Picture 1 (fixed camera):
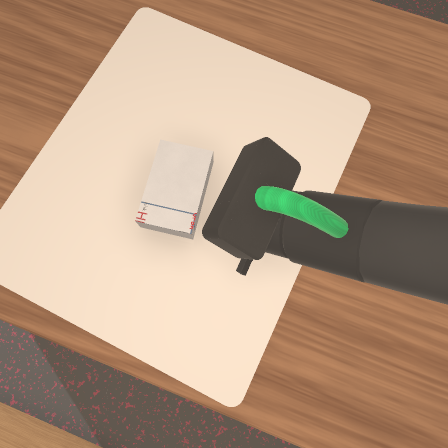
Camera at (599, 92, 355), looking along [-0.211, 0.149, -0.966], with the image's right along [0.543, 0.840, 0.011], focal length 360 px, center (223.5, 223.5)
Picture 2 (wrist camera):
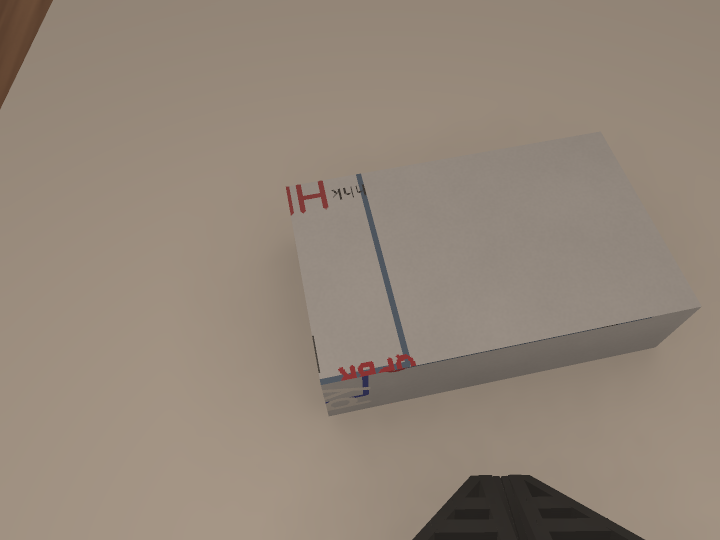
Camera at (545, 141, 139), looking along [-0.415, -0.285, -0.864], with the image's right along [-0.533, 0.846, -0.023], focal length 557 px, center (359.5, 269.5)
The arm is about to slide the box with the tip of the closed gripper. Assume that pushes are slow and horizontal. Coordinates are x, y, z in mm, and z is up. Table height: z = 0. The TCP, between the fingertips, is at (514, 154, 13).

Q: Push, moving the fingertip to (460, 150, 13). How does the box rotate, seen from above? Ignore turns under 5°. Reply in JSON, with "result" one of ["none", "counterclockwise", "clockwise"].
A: {"result": "counterclockwise"}

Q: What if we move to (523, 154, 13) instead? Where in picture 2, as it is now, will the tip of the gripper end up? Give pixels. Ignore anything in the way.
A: (479, 529)
